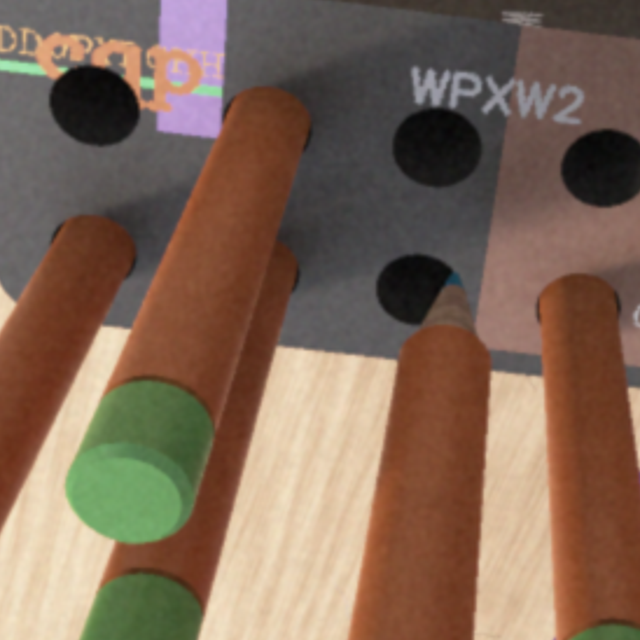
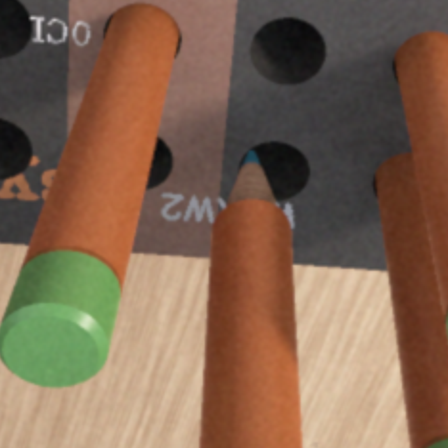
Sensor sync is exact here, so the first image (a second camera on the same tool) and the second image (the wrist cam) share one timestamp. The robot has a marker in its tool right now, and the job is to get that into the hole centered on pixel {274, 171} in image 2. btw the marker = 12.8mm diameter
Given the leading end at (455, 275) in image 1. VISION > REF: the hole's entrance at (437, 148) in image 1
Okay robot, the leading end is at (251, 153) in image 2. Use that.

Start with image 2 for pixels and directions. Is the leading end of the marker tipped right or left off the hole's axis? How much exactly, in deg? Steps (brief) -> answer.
Leading end at (251, 153)
50 mm back along its center line: (251, 356)
If it were straight, that would be at (238, 350)
The difference has a component of 12.5 px right
At about 7.32 px/mm, that's 12.5 / 7.32 = 1.7 mm
Its back end leans asin(1.7 / 50) = 2° that way, so its leading end points left
Answer: 2 degrees left

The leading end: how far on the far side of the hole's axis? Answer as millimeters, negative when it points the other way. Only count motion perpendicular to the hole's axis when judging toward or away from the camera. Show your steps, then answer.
Image 2: leading end at (251, 153), hole at (274, 171)
Image 1: leading end at (455, 275), hole at (437, 148)
Let g be the gap along the axis, d the offset away from image 2's camera, and s the offset to the right in image 2
s ≈ -4.4 mm
In image 2 it looks -3.2 mm out along the axis: 0.55 g + 0.83 d + 0.02 s = -3.2
In image 1 it looks 19.0 mm out along the axis: 0.47 g - 0.88 d + 0.03 s = 19.0
Solving: g = 15.0 mm, d = -13.7 mm
Answer: -13.7
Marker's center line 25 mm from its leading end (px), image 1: (443, 375)
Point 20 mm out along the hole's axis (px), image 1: (430, 212)
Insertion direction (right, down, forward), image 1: [0.01, -0.40, 0.91]
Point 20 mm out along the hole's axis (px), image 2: (272, 232)
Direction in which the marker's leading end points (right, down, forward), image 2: [-0.08, -0.47, 0.88]
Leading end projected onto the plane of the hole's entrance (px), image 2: (254, 111)
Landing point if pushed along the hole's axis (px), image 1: (458, 224)
